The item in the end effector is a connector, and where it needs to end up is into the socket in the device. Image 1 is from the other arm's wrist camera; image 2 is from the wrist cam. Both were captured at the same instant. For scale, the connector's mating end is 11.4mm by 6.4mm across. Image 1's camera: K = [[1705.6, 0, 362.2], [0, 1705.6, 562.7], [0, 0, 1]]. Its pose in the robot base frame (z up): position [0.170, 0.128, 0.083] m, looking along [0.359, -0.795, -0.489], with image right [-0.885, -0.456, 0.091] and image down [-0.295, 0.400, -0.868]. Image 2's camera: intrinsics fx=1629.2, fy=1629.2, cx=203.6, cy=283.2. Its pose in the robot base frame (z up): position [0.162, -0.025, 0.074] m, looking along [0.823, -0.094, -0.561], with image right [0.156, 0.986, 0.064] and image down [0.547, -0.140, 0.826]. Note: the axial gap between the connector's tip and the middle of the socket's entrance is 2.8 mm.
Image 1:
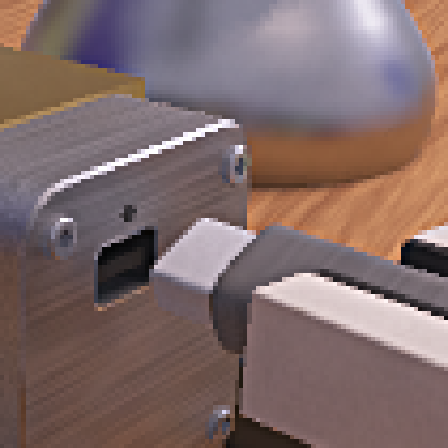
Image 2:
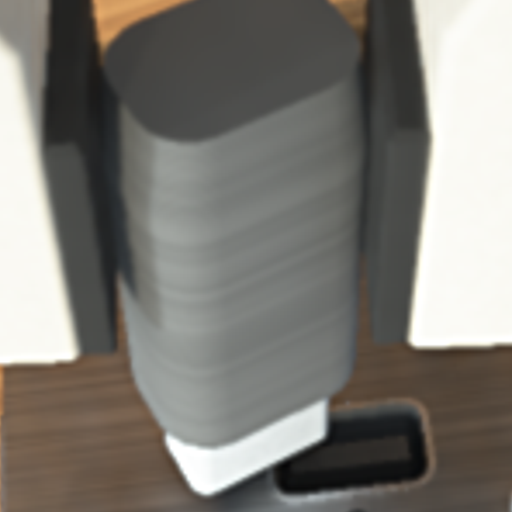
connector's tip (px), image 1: (182, 262)
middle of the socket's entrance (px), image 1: (126, 266)
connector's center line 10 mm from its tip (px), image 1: (250, 286)
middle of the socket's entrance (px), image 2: (348, 449)
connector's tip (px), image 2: (247, 434)
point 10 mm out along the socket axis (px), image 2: (336, 385)
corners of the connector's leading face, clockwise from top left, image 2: (161, 434), (291, 371), (333, 434), (200, 500)
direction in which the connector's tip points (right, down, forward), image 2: [0.04, 0.57, 0.82]
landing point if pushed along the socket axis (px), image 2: (251, 451)
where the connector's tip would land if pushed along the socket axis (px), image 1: (162, 257)

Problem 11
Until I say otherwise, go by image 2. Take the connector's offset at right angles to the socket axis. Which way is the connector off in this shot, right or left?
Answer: It's off to the left.

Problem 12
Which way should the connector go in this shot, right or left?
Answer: It should go right.

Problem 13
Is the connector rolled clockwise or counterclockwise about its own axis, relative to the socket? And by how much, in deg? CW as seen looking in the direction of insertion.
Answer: 24° counterclockwise

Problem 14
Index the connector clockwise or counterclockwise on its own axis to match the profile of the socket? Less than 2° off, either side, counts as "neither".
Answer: clockwise

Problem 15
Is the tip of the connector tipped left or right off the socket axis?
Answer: left

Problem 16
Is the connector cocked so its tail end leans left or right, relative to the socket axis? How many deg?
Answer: 7° right

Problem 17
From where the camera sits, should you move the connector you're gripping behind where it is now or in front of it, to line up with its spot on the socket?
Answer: In front

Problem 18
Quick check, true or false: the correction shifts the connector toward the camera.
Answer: True

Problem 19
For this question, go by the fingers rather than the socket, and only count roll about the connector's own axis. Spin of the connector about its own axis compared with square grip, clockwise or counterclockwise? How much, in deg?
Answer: 27° counterclockwise
